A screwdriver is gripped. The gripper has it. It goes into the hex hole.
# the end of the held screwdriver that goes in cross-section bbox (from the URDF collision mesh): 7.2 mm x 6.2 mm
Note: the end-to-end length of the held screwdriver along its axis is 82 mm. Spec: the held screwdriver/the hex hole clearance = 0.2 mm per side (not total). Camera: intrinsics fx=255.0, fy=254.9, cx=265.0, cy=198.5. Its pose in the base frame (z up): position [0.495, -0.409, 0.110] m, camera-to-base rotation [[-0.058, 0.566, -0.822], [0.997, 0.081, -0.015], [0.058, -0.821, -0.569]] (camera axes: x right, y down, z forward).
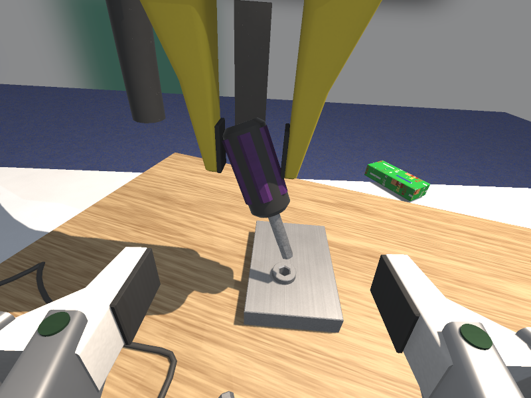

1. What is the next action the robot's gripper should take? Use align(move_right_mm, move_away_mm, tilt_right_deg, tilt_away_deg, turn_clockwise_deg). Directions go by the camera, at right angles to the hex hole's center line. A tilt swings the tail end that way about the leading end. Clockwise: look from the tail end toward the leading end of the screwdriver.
align(-0.9, 3.4, 24, -12, -2)
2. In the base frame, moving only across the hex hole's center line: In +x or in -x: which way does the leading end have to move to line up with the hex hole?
-x
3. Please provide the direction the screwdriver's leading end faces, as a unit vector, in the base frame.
[0.24, 0.38, -0.89]
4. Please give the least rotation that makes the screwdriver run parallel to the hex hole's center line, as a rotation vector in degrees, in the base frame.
[-23, 14, 0]
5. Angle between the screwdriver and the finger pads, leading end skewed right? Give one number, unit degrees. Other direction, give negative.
+23
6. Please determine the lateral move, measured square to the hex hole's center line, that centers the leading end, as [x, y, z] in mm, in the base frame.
[-3.5, -0.4, 0.0]
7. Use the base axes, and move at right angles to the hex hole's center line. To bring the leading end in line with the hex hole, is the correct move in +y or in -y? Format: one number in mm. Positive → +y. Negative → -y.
0
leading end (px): (288, 256)
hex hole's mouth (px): (284, 270)
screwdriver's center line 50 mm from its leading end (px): (261, 181)
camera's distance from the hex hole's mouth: 17.5 cm
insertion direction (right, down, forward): [-0.06, 0.82, 0.57]
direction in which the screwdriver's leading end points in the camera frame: [0.32, 0.90, 0.30]
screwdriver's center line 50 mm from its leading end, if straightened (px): (298, 187)
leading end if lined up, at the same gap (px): (287, 252)
